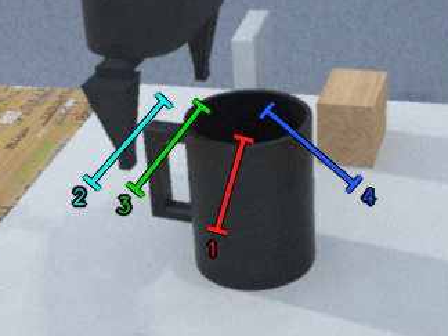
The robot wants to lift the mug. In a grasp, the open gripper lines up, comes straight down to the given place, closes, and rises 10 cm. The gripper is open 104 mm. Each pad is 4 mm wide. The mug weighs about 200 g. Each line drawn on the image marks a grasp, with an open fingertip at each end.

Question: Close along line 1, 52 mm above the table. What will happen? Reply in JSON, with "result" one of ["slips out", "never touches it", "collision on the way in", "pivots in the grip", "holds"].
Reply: {"result": "holds"}
